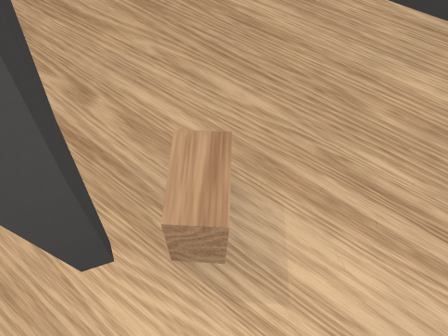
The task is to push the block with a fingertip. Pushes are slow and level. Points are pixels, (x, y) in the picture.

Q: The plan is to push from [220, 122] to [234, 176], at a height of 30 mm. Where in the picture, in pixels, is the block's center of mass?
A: [200, 198]

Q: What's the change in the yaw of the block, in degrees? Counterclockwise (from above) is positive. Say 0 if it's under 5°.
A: -25
